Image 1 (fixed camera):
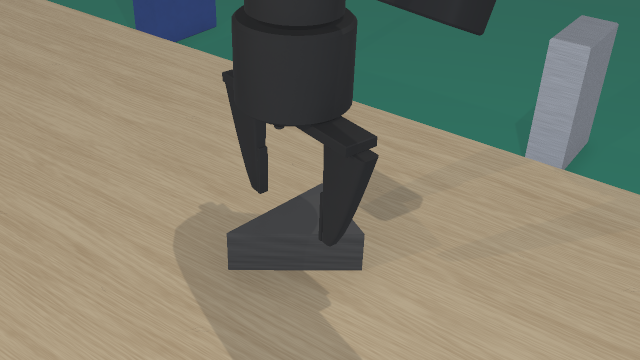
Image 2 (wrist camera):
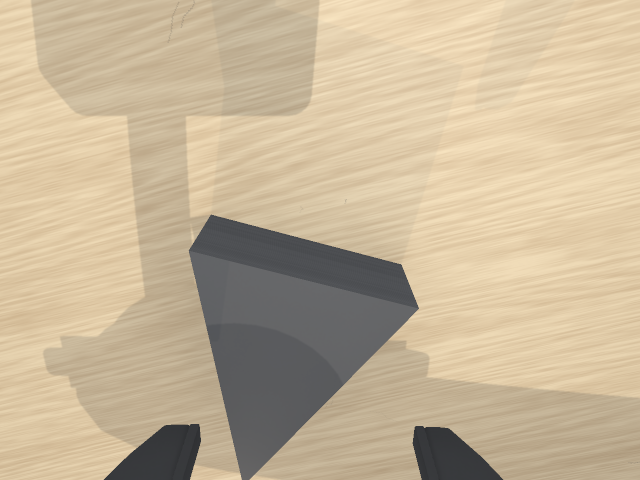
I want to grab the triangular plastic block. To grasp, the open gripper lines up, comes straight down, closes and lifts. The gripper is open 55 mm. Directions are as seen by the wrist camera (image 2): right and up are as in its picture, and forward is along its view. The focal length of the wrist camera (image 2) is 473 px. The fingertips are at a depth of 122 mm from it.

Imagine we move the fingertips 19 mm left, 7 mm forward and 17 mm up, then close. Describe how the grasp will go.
A finger hits the triangular plastic block on the way in.
